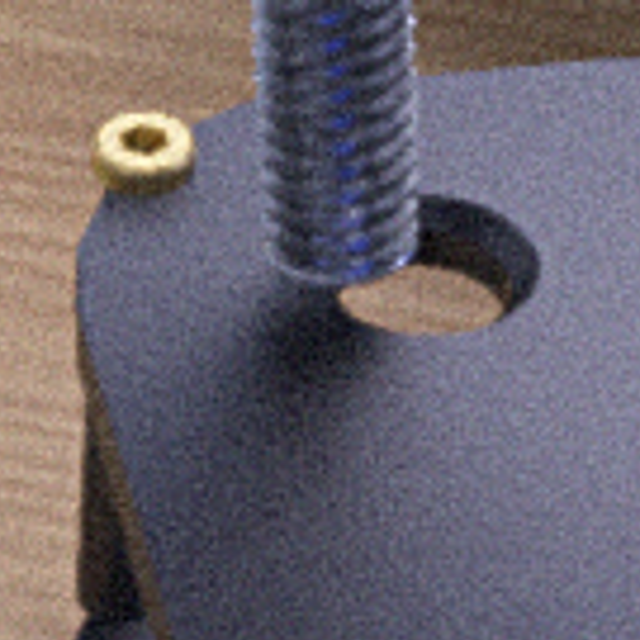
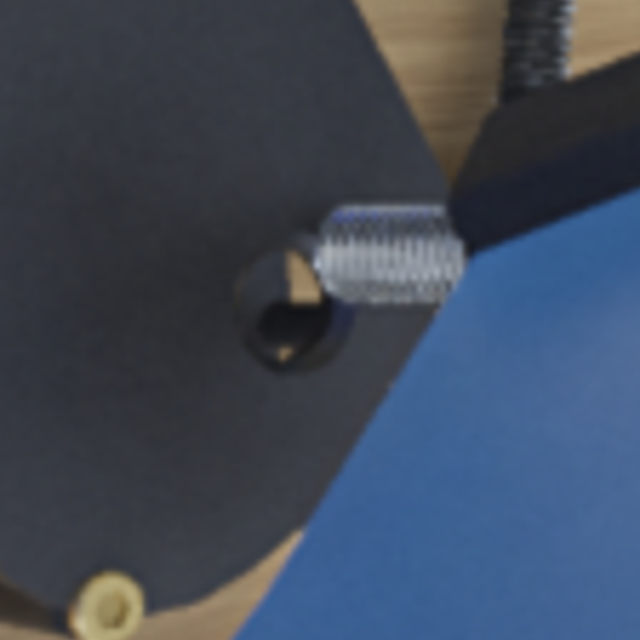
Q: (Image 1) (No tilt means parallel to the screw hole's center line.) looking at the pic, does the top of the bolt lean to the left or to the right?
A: left
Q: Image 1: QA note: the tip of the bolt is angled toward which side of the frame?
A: Right
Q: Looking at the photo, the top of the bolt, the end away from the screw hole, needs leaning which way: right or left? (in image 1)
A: right
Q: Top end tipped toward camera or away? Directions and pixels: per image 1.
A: away
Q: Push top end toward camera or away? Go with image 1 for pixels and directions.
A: toward
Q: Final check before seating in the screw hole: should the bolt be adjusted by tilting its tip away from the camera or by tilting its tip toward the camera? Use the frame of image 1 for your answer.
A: It should be adjusted by tilting its tip 5° away from the camera.
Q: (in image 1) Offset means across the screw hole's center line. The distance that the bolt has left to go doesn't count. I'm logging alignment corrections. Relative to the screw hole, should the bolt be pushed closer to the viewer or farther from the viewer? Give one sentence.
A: It should be pushed farther from the viewer.
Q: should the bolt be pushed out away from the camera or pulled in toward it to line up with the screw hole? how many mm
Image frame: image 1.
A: pushed out away from the camera, 3 mm
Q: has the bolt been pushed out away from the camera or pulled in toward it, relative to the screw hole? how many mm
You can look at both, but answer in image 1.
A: pulled in toward the camera, 3 mm
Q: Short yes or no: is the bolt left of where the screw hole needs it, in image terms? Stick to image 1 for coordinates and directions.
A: Yes
